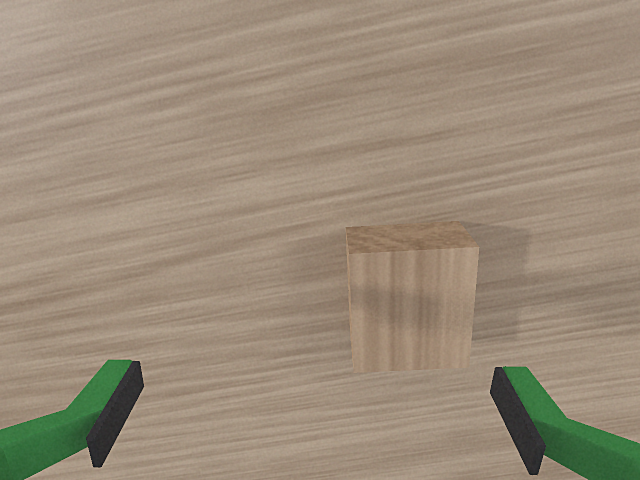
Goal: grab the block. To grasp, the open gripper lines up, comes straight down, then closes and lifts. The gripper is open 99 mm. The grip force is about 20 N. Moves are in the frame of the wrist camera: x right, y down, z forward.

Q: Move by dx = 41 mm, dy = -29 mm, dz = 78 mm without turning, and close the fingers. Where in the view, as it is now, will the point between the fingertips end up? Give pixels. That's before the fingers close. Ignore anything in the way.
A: [408, 261]

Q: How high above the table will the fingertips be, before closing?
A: 8 mm

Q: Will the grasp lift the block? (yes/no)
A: yes

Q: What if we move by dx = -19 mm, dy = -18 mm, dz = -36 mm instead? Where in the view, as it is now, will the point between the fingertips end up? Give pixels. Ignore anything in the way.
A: [222, 342]

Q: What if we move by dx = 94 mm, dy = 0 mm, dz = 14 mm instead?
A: [615, 362]
